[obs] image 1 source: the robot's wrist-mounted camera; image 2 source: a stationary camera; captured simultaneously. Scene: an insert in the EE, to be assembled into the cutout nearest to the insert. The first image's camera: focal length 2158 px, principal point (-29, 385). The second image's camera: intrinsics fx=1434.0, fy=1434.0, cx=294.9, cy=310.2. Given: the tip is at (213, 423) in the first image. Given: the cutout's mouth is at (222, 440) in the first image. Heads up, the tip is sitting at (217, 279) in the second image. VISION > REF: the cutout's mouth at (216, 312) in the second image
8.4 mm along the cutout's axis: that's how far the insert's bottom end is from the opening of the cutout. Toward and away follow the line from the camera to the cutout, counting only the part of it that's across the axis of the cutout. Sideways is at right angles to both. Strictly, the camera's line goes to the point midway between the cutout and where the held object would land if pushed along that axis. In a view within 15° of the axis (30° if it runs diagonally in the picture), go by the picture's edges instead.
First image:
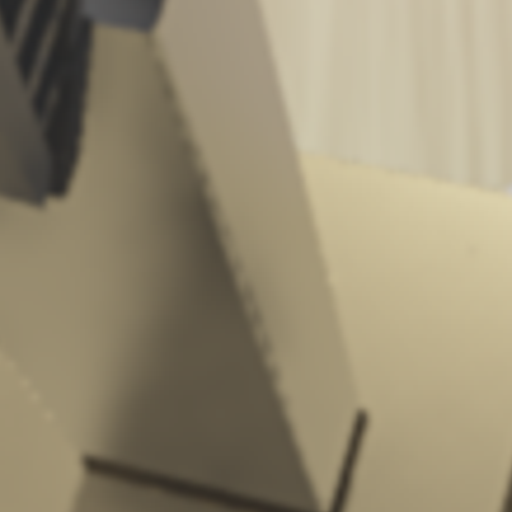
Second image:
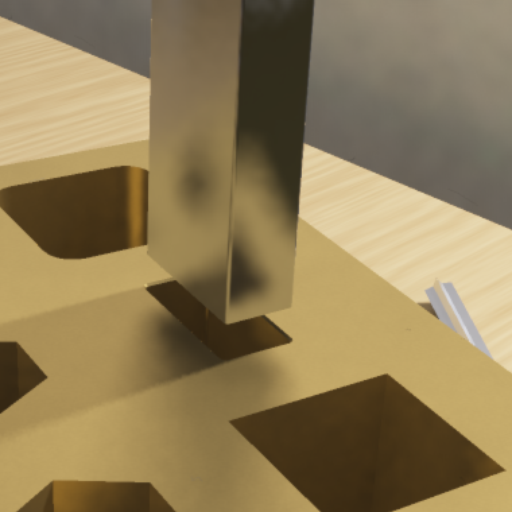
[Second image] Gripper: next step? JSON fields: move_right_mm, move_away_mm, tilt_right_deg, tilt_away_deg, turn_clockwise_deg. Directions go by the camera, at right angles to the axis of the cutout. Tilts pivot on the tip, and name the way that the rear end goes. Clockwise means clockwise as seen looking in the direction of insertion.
{"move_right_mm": 0.0, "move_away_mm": 0.0, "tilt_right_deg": 0, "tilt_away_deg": 0, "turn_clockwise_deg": 0}
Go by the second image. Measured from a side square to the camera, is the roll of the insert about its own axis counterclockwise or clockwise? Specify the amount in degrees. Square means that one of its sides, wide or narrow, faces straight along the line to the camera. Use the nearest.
31° counterclockwise
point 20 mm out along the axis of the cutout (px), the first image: (201, 397)
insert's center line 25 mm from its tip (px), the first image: (186, 365)
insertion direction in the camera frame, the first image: [0.24, 0.30, 0.92]
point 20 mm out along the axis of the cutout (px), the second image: (219, 232)
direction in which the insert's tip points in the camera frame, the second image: [-0.07, 0.87, 0.49]
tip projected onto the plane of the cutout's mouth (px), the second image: (216, 312)
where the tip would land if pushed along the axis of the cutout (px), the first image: (222, 440)
